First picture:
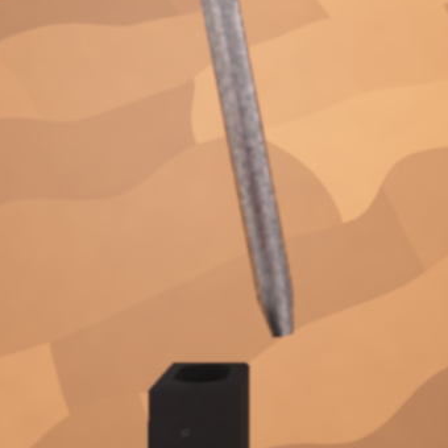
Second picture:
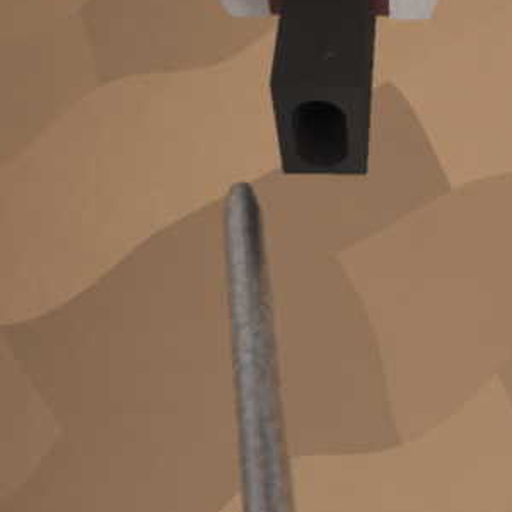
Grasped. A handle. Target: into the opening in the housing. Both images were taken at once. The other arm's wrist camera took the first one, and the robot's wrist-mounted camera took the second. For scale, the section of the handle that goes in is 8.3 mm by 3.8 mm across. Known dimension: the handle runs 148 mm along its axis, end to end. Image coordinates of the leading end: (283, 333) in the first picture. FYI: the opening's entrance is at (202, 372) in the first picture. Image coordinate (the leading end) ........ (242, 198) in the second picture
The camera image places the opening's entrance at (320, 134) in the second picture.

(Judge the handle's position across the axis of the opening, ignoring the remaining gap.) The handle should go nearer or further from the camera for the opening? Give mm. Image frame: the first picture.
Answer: Nearer, 5.5 mm.
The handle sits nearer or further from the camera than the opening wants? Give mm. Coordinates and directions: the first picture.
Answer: Further, 5.5 mm.
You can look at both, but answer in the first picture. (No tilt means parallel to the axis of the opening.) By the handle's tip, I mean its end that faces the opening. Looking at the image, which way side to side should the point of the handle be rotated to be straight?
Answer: Left
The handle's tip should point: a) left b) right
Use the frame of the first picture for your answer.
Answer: a
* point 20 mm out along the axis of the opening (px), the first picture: (203, 163)
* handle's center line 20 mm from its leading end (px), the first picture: (247, 142)
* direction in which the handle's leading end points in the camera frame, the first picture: [0.19, 0.98, -0.01]
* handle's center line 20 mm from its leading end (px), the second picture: (259, 386)
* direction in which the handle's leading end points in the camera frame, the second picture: [-0.20, -0.75, 0.63]
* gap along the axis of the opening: 3.0 mm
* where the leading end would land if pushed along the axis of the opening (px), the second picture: (246, 173)
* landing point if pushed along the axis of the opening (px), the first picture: (283, 362)
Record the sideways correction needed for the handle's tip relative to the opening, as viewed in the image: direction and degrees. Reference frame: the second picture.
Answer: Right, 11°
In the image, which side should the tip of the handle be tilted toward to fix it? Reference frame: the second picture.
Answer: Right
